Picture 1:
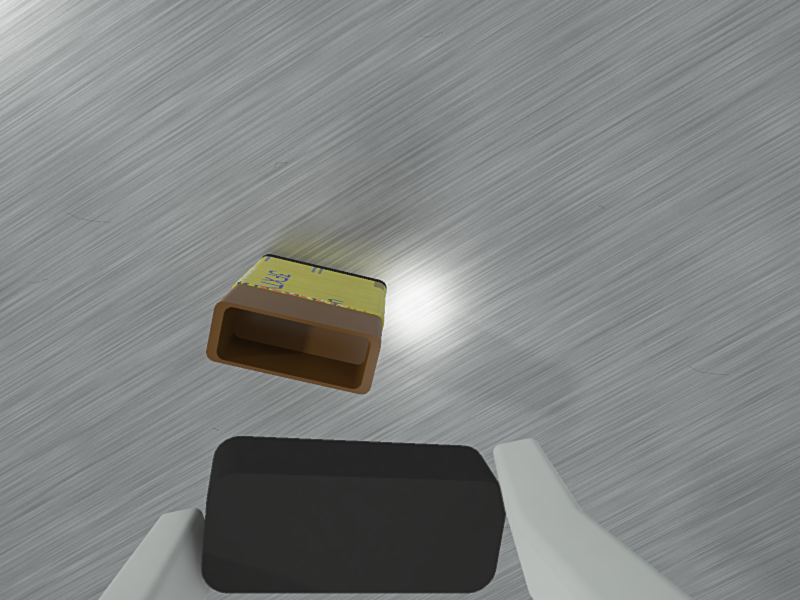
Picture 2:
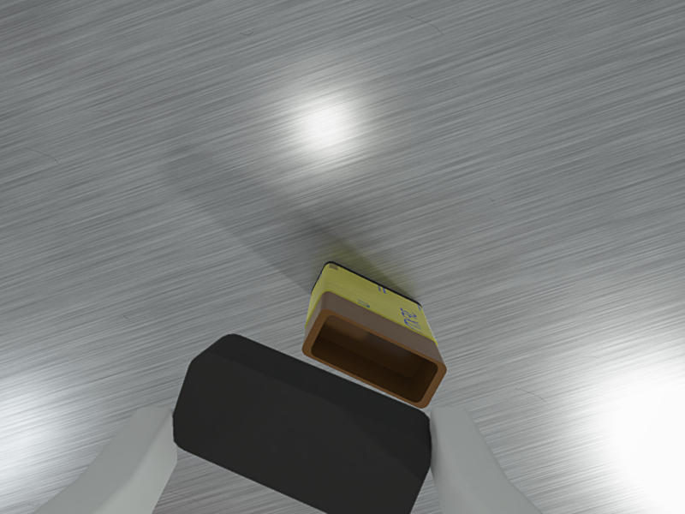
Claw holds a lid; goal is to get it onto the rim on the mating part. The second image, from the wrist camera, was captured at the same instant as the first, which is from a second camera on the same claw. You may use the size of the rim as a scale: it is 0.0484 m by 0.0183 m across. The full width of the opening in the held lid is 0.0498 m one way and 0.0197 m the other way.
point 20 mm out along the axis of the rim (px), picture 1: (282,371)
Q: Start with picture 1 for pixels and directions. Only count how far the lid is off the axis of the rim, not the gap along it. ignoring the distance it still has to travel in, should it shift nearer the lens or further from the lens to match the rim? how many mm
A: nearer the lens, 2.5 mm
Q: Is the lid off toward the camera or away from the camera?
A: away from the camera
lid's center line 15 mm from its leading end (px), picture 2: (295,444)
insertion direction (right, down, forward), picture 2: [0.00, -0.20, 0.98]
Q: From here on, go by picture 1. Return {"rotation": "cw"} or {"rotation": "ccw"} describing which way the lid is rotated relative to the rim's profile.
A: {"rotation": "ccw"}
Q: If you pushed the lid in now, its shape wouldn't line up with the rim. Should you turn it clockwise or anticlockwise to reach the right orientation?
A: Turn it clockwise.
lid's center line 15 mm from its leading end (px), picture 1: (359,536)
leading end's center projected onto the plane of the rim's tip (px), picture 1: (364,376)
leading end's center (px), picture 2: (311,415)
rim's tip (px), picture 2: (374,359)
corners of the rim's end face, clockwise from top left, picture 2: (322,306), (449,366), (424,411), (299,352)
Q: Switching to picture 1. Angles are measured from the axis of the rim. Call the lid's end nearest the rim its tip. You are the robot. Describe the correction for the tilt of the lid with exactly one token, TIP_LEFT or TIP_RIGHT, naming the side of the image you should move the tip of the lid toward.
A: TIP_RIGHT
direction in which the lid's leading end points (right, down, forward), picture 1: [-0.18, -0.24, 0.95]
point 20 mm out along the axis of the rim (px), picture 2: (377,382)
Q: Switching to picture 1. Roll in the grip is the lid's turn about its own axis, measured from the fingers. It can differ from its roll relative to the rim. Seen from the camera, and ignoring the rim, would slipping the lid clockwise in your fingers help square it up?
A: No
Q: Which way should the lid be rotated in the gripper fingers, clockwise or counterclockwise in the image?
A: Counterclockwise
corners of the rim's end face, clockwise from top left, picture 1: (215,299), (383,337), (368,396), (204,359)
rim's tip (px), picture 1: (293,348)
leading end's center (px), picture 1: (349,493)
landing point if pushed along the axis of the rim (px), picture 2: (322,323)
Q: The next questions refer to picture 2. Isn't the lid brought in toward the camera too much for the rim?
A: Yes
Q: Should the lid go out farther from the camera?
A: Yes
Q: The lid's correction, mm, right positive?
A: 17.6 mm
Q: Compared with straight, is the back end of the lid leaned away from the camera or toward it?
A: Toward the camera
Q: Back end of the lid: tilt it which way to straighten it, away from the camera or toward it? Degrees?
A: Away from the camera, 3°
